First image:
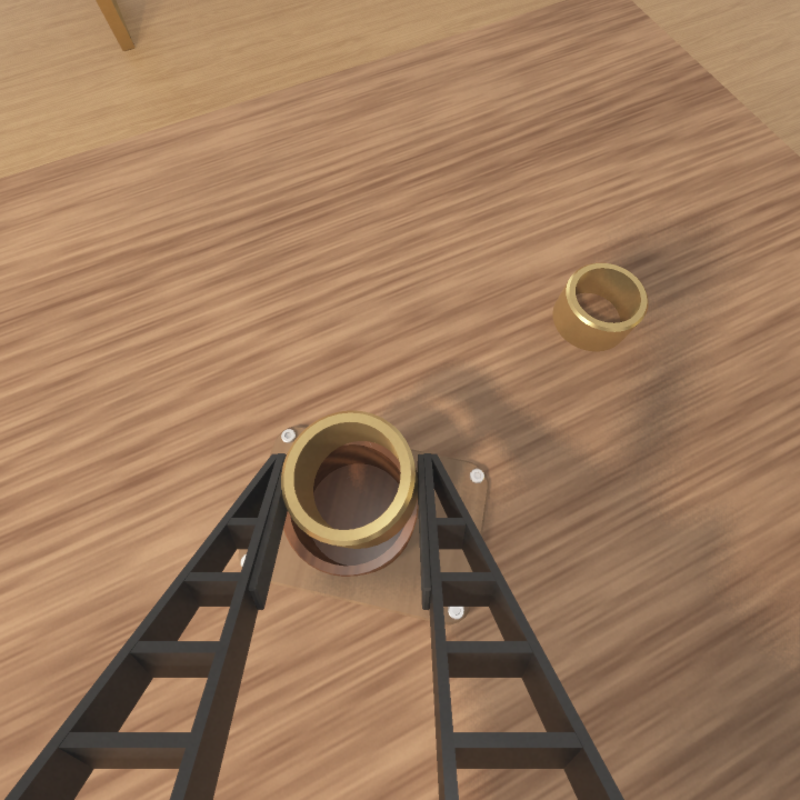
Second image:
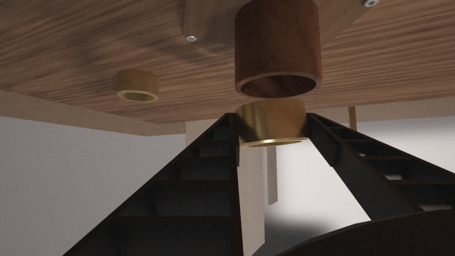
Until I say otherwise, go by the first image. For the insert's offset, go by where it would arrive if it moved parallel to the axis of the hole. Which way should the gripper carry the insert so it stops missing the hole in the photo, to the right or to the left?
It should carry it to the left.
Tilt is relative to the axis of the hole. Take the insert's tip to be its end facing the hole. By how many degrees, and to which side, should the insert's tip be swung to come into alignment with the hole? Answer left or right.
5 degrees, left
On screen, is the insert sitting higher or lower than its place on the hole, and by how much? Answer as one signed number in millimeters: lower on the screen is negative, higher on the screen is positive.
+3 mm
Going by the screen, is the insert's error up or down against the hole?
The error is up on the screen.
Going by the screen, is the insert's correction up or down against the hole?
The correction is down on the screen.
